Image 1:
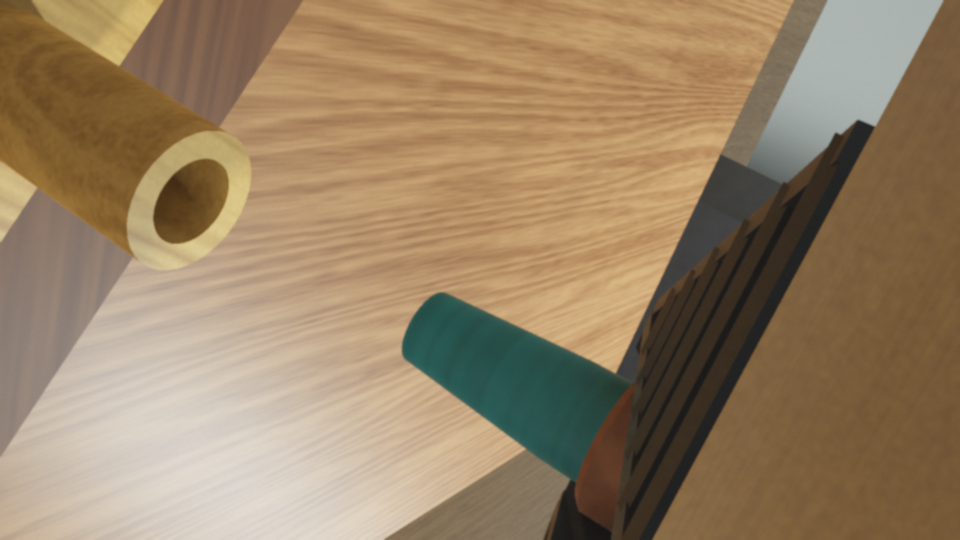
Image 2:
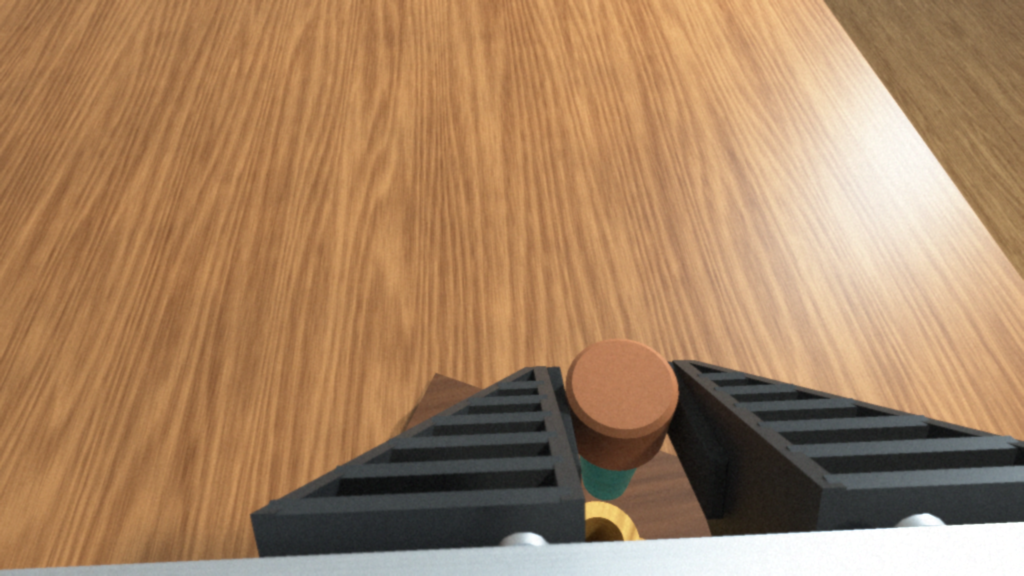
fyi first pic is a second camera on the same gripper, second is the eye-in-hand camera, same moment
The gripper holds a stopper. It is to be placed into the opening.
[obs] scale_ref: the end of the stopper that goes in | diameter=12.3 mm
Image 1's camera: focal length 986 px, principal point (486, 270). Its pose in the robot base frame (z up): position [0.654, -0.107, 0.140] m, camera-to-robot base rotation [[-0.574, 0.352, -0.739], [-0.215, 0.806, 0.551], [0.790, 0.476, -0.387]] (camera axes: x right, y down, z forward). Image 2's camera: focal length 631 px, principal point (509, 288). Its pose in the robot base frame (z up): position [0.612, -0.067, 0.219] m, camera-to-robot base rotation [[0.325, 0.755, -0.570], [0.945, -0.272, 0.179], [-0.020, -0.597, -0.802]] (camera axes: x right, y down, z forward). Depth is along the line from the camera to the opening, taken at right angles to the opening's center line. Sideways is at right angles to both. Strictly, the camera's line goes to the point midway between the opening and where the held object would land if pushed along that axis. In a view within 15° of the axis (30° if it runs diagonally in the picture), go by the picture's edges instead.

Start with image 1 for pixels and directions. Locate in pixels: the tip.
(426, 326)
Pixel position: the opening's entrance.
(192, 201)
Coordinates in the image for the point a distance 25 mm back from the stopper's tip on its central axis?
(607, 434)
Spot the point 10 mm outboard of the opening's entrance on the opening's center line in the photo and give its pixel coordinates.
(245, 237)
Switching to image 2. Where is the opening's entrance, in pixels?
(599, 542)
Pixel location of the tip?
(605, 477)
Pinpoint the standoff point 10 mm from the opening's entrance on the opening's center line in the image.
(603, 530)
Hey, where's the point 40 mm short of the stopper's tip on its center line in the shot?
(621, 384)
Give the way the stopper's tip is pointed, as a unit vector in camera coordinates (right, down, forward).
[0.06, 0.60, 0.80]
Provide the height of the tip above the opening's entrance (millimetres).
37.0 mm
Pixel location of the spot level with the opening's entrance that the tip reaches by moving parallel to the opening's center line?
(590, 530)
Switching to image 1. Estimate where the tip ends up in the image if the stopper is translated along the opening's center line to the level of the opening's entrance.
(213, 188)
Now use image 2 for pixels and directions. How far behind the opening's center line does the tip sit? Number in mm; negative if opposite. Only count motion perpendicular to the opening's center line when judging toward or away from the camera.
1.9
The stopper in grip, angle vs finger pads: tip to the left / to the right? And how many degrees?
right, 2°
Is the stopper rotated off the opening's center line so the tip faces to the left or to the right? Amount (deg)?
right, 2°
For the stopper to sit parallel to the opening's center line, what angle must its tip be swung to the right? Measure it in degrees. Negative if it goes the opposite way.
-2
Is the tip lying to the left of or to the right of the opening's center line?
left
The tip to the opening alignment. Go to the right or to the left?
right
